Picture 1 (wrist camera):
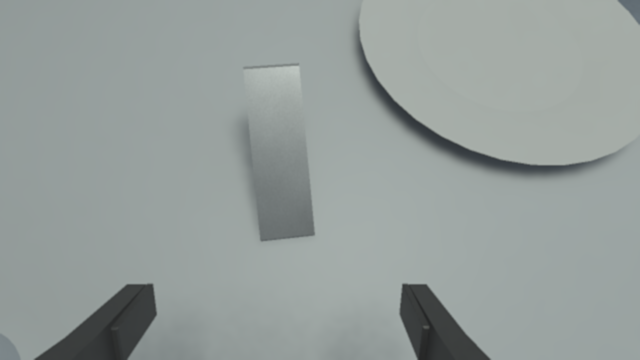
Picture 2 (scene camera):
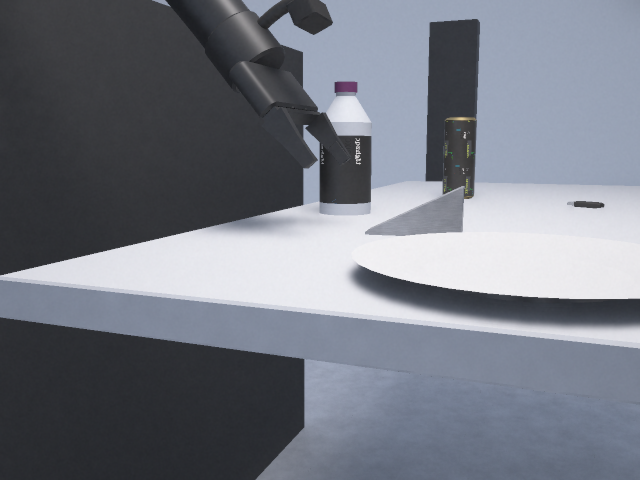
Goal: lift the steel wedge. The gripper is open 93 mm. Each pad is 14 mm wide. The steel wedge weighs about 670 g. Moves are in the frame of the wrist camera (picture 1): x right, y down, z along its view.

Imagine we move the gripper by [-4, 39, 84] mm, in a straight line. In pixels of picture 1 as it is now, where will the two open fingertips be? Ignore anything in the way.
[215, 312] and [363, 312]

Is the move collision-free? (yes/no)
no

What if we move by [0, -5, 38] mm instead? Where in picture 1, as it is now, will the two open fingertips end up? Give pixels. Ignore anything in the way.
[193, 260] and [382, 261]

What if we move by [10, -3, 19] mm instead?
[199, 277] and [411, 277]

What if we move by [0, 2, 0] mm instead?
[155, 303] and [400, 303]
